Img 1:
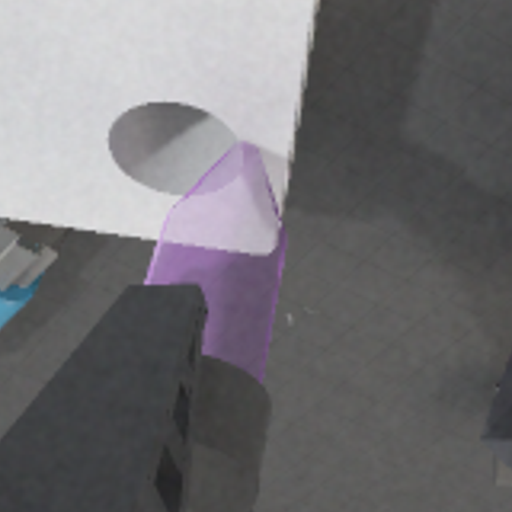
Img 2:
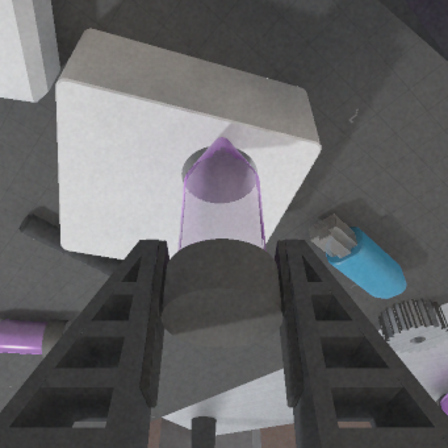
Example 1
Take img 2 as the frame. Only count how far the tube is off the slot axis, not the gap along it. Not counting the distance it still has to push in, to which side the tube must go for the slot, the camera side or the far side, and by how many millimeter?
To the far side, 11 mm.
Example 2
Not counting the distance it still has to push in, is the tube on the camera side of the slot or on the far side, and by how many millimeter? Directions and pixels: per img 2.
On the camera side, 11 mm.
